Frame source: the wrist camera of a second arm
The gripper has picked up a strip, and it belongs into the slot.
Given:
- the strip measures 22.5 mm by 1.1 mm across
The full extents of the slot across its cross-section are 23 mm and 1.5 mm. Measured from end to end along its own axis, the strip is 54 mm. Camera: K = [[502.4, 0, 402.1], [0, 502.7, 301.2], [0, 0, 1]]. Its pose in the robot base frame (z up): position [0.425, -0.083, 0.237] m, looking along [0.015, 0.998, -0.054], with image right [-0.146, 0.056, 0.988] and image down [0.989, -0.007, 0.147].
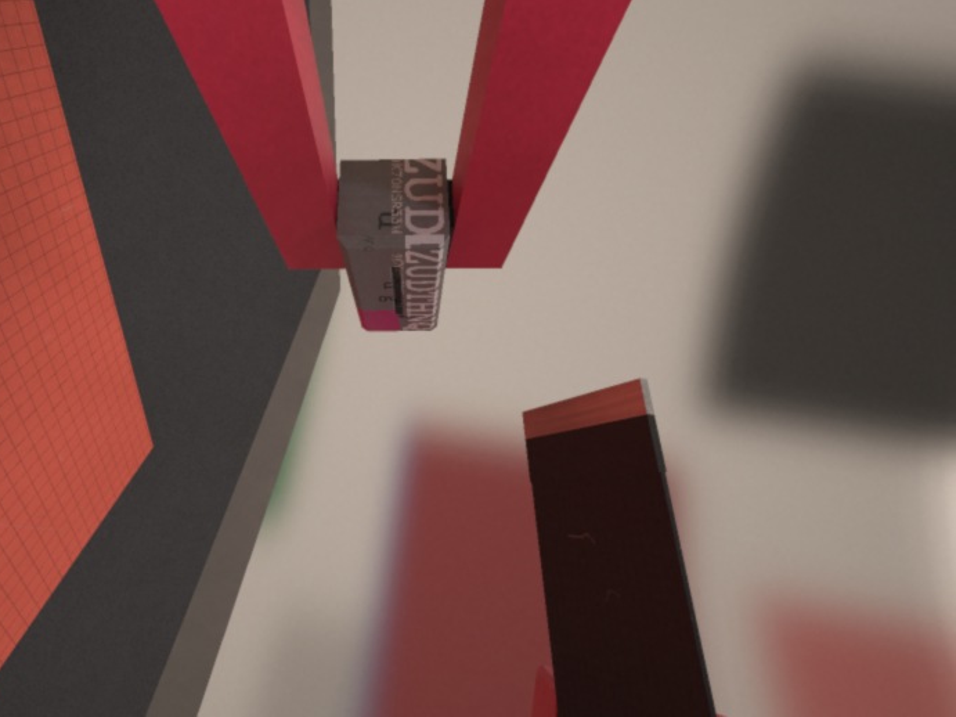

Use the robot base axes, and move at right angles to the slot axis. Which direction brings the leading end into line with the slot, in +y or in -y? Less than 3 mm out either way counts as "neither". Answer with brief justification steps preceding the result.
Move right ≈ -26.5 mm, along [-0.21, -0.07, 0.98]
Move away from the camera ≈ 18.7 mm, along [0.36, 0.92, 0.15]
y: -26.5 × -0.07 + 18.7 × 0.92 = 19.1 mm
Final answer: +y
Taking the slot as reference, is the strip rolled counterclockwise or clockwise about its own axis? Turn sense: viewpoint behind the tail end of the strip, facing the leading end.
Clockwise
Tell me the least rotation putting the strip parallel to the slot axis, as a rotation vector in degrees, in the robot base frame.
[0, 1, 0]
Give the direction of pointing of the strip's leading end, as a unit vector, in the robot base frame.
[-0.91, 0.38, -0.18]
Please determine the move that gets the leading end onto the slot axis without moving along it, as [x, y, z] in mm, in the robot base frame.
[12.3, 19.1, -23.1]
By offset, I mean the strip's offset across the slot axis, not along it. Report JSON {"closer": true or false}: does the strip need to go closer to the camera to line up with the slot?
{"closer": false}
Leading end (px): (575, 397)
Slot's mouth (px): (397, 294)
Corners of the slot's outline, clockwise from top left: (391, 268), (400, 268), (402, 315), (395, 316)
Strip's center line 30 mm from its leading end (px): (618, 671)
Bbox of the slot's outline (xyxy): [391, 268, 402, 316]
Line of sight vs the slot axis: 67°
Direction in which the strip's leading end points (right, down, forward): [-0.03, -0.93, 0.37]
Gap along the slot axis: 24.5 mm
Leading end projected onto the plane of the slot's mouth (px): (553, 235)
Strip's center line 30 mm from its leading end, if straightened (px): (613, 671)
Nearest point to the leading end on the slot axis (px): (398, 425)
